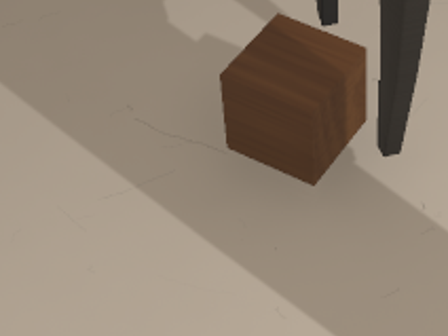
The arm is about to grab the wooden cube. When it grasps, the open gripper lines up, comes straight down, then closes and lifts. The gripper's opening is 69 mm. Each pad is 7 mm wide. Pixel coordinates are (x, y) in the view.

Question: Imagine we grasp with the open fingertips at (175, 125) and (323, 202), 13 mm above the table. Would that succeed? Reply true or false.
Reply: false
